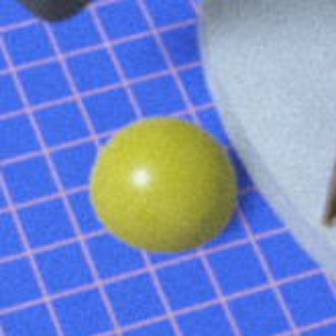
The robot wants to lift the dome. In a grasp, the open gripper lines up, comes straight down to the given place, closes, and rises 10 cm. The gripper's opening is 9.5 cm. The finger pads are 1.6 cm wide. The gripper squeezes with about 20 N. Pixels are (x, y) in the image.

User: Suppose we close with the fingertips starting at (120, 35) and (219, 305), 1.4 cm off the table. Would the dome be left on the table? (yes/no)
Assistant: yes
